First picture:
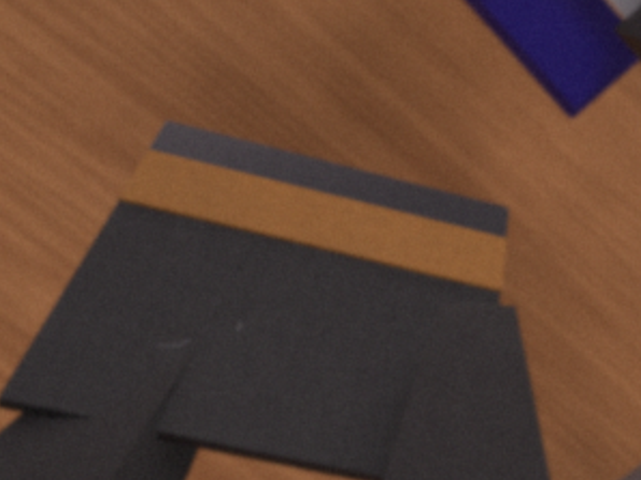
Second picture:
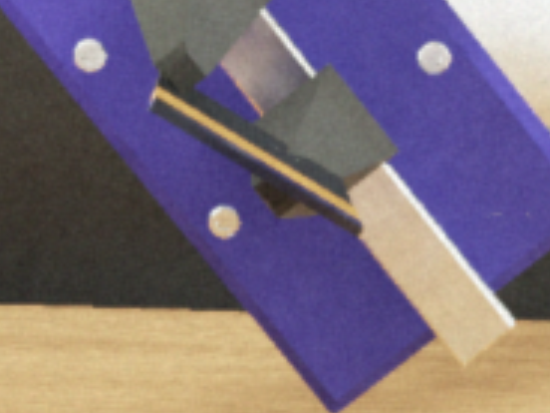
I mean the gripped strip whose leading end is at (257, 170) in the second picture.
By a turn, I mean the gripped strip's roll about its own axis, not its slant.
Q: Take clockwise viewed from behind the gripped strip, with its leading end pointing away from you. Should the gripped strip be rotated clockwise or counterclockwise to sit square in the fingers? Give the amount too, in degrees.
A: 19° counterclockwise
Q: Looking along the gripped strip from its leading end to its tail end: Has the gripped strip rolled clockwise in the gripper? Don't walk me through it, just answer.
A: No
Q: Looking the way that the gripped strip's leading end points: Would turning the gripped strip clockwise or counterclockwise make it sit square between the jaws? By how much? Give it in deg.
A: 19° counterclockwise
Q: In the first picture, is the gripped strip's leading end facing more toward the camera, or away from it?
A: Away
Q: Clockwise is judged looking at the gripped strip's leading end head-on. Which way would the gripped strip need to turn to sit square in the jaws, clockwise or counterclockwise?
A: Clockwise
